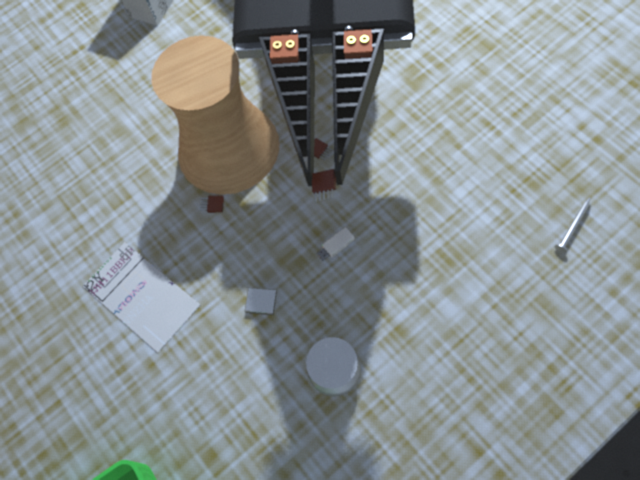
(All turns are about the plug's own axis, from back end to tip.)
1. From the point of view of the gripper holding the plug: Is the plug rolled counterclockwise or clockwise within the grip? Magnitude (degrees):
18 deg clockwise
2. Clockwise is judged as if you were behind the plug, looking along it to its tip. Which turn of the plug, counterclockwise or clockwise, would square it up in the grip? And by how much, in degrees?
18 deg counterclockwise
